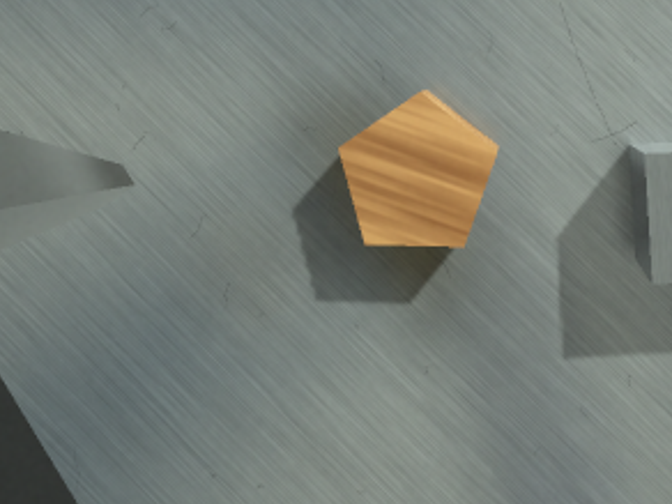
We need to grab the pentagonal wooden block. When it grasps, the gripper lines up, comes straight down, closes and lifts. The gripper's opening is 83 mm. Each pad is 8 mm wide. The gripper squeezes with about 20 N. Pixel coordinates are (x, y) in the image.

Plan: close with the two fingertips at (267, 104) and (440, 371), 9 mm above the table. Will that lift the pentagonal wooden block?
No
